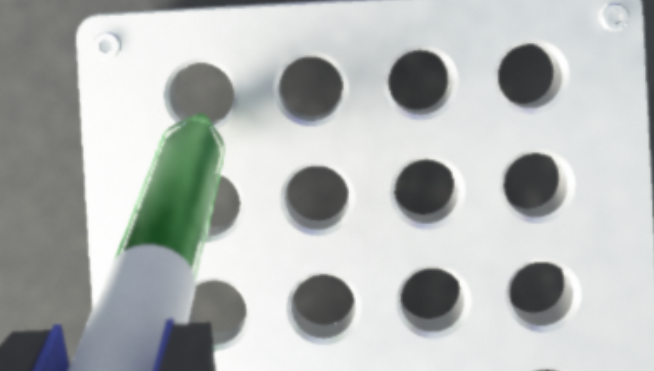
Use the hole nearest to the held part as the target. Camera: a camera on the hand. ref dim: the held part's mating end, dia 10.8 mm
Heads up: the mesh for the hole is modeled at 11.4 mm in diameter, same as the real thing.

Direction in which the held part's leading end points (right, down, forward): [-0.01, -0.34, 0.94]
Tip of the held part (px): [201, 120]
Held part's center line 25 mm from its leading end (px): [174, 205]
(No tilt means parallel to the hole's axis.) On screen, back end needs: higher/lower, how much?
Higher, 19°
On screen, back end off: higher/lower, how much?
Lower, 19°
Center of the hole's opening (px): [200, 95]
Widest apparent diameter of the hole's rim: 66 px
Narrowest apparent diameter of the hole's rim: 65 px
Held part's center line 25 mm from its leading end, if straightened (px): [170, 150]
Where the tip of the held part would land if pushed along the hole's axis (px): [202, 118]
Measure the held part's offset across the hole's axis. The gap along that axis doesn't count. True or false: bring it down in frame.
False
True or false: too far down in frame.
True
